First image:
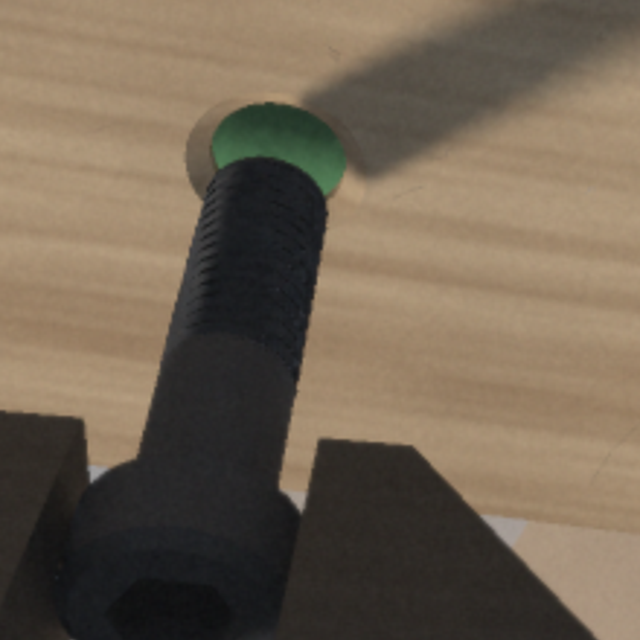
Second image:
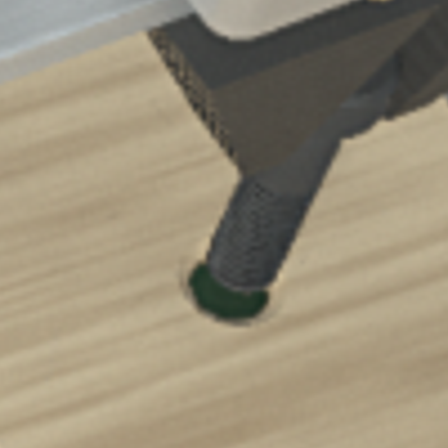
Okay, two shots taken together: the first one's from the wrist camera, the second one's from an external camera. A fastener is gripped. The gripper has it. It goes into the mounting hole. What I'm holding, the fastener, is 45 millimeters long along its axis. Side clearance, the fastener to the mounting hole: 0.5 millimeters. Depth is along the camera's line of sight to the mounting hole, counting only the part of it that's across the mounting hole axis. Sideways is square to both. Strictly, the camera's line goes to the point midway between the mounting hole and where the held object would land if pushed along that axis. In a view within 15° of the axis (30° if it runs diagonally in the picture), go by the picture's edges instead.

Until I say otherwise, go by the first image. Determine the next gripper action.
It's lined up and straight, so guide it straight in.
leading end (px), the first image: (267, 204)
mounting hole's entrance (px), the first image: (276, 168)
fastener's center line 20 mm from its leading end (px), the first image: (231, 367)
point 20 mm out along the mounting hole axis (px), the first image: (242, 324)
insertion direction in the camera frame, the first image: [-0.03, -0.69, 0.73]
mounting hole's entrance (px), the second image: (232, 281)
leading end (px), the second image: (241, 263)
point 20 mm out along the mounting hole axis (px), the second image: (273, 192)
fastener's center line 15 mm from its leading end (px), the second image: (273, 196)
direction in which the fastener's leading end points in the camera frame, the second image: [-0.05, 0.53, 0.85]
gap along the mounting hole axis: 5 mm
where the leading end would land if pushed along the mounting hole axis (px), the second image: (232, 283)
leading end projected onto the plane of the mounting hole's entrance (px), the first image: (274, 171)

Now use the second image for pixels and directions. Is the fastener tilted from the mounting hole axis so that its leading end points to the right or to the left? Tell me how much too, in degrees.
0°

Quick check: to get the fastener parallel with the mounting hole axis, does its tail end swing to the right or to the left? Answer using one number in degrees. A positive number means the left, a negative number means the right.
0
